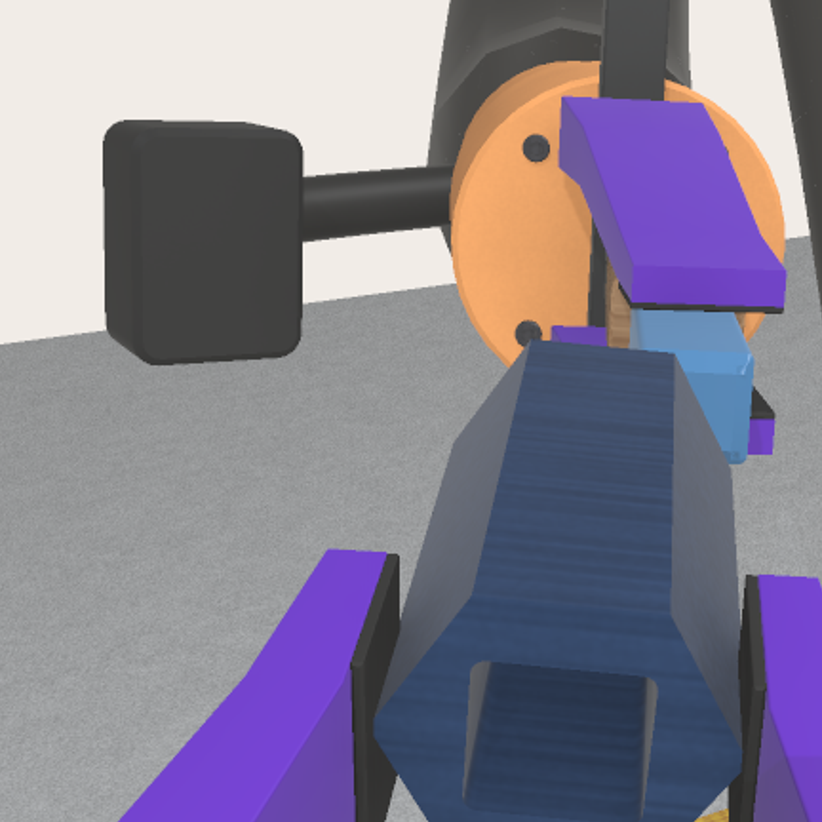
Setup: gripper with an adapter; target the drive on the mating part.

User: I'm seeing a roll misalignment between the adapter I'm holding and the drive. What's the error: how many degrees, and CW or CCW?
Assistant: 2.3° CW
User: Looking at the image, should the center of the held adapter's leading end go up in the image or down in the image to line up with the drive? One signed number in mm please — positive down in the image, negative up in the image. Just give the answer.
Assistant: 0
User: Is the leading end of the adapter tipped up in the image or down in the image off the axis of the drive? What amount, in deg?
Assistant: 11.0 deg up
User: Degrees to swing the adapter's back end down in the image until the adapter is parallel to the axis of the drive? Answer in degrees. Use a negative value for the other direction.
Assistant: -11.0
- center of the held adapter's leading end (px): (592, 454)
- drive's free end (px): (694, 411)
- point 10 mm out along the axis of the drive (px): (700, 436)
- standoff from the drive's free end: 18 mm
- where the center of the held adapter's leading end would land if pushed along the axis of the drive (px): (593, 407)
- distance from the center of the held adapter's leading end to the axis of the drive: 11 mm
